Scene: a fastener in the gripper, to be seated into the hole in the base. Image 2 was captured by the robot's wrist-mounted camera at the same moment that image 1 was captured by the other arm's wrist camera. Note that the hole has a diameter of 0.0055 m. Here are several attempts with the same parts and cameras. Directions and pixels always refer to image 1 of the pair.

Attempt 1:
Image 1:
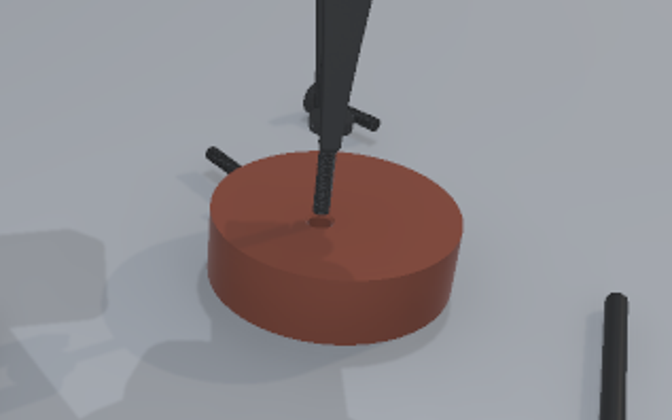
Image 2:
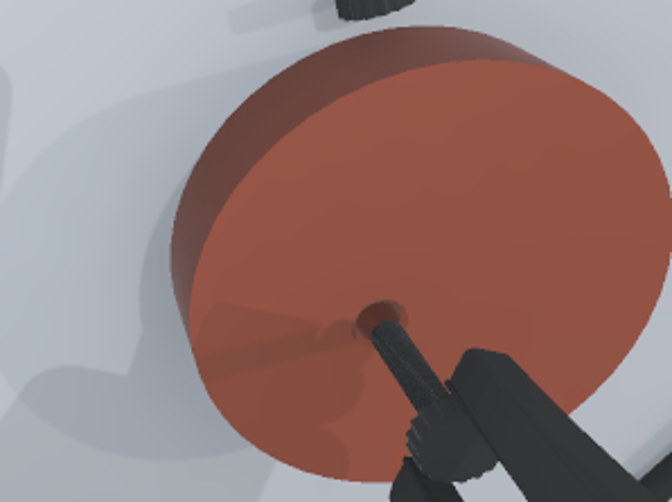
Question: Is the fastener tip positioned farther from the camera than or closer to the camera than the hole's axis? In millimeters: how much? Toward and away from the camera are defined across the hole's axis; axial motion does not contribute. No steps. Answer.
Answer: 0.0 mm
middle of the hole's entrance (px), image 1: (320, 220)

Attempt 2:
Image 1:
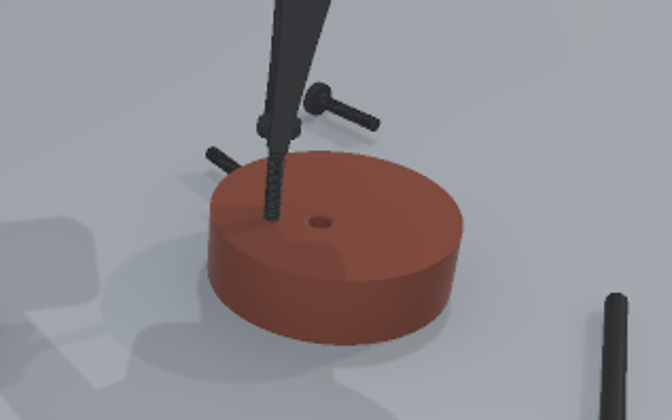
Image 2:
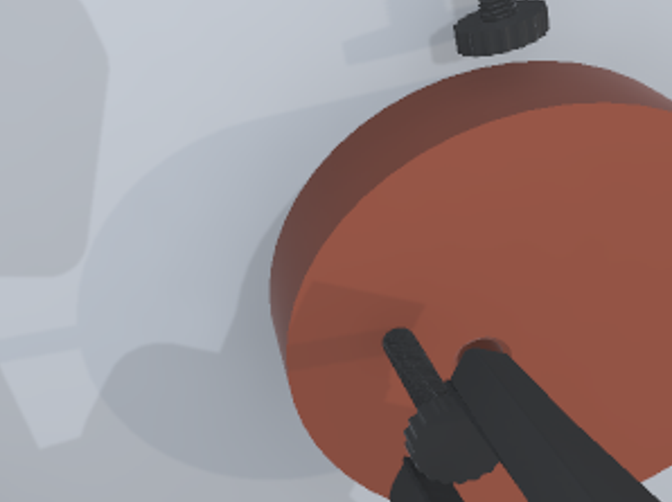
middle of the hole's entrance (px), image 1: (320, 220)

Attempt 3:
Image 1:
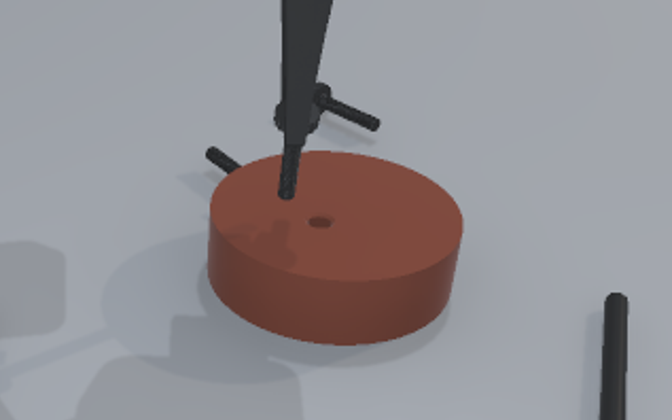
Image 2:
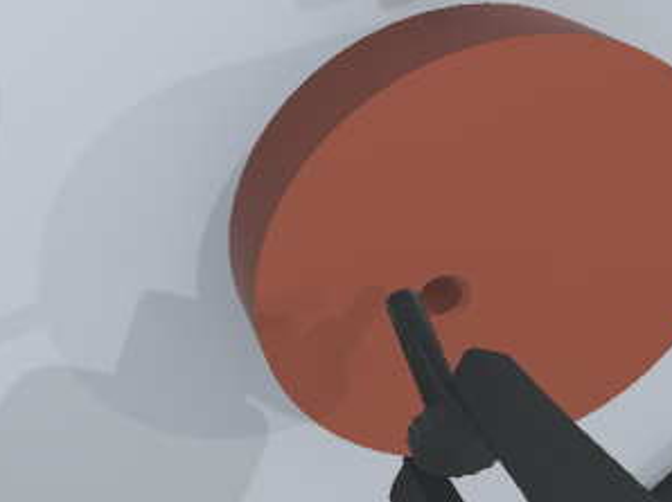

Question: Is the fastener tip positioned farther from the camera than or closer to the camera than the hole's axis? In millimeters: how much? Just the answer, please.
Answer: farther, 0.1 mm
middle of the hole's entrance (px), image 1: (320, 220)

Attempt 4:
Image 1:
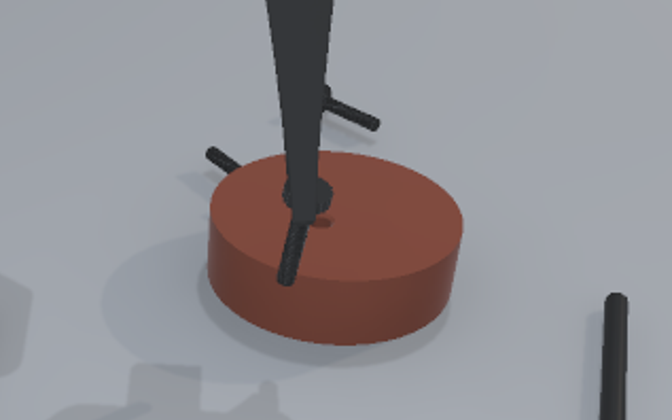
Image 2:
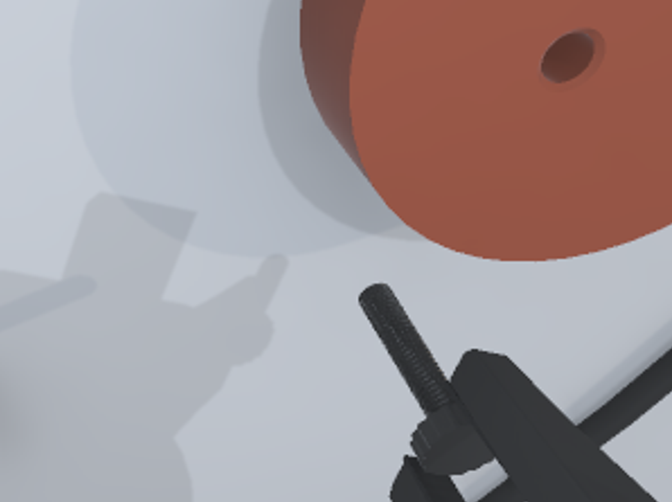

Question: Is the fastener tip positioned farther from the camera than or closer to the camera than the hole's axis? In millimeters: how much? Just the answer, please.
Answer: closer, 30.6 mm
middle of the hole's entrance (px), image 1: (320, 220)

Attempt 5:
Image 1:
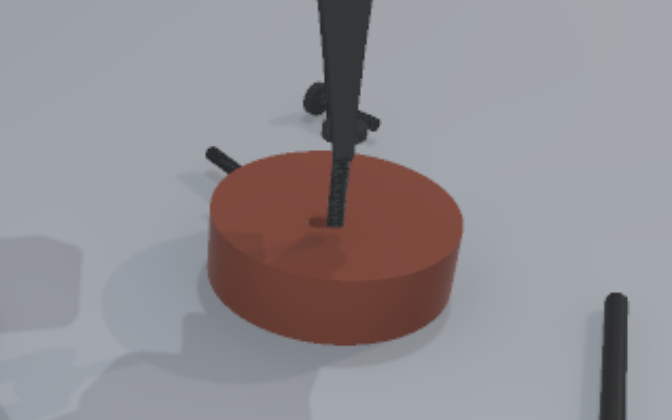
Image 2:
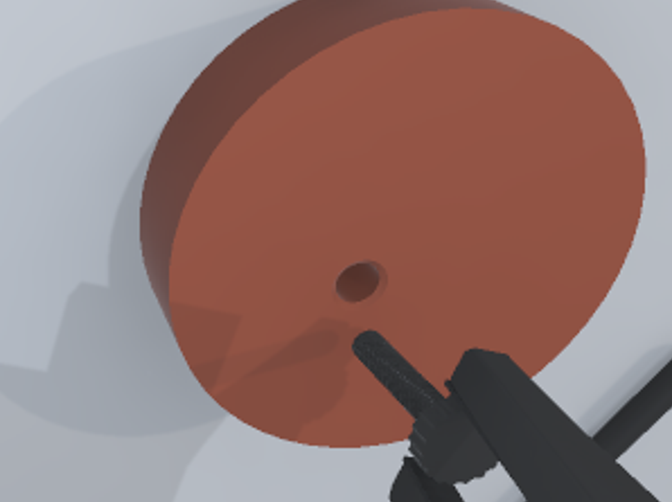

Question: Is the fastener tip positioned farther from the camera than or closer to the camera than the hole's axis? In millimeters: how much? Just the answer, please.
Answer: closer, 5.9 mm
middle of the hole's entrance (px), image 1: (320, 220)

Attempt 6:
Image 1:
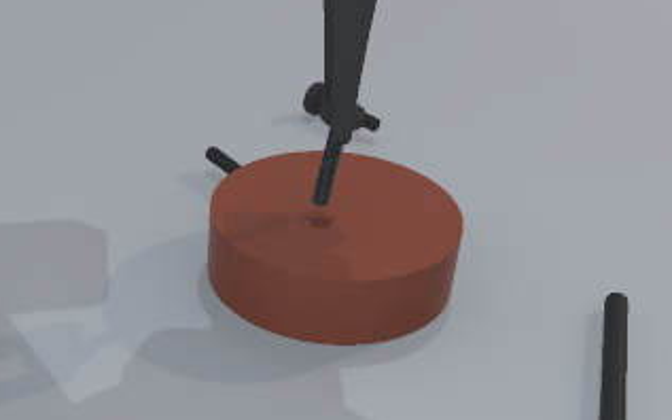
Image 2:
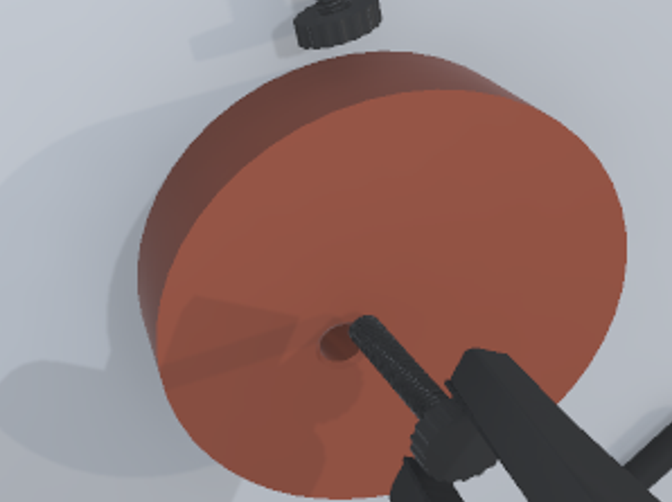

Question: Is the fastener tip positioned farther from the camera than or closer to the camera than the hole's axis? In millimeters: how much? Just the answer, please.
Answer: farther, 4.1 mm
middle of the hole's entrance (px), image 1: (320, 220)
